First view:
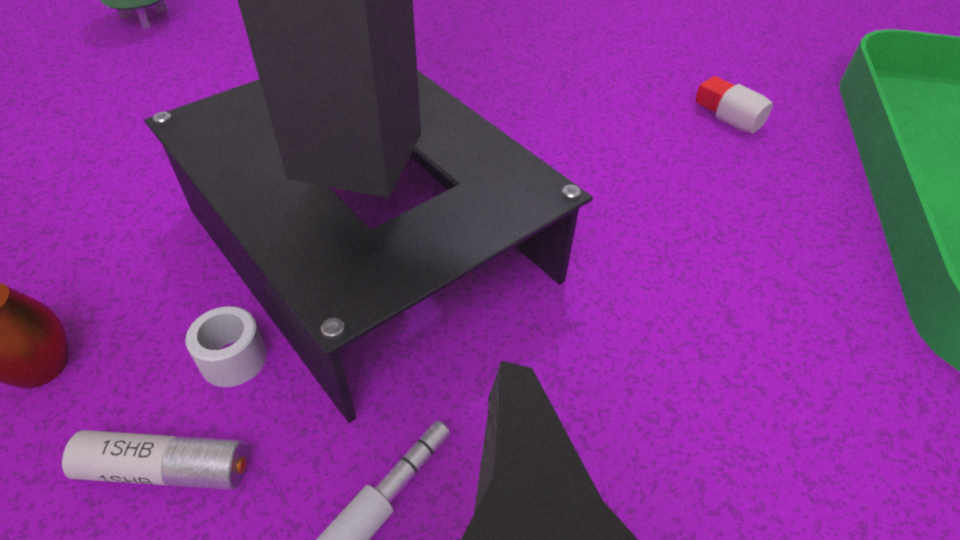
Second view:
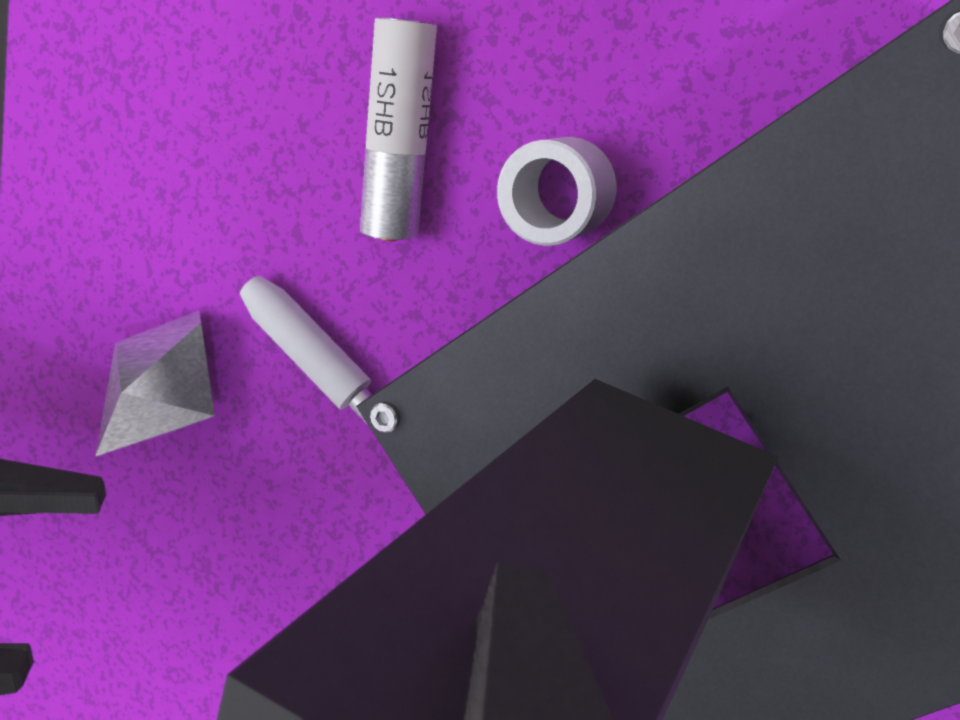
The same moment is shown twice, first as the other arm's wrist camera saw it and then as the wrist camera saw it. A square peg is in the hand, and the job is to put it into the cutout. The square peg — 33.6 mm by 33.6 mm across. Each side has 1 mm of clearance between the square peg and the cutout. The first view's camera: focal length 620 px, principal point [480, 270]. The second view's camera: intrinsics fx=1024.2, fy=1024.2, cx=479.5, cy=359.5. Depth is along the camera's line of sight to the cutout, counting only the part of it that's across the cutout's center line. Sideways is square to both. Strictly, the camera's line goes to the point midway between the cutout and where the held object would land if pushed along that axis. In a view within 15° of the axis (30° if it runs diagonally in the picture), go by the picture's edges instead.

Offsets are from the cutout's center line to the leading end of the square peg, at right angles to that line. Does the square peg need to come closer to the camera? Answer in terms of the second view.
No.
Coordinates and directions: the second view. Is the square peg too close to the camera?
Yes.
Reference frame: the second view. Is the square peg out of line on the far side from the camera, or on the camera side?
On the camera side, 4.8 mm.
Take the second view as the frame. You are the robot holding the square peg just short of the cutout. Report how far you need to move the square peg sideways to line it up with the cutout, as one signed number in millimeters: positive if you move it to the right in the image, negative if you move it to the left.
+8.5 mm
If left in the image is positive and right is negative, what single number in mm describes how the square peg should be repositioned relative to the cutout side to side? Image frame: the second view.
-8.5 mm
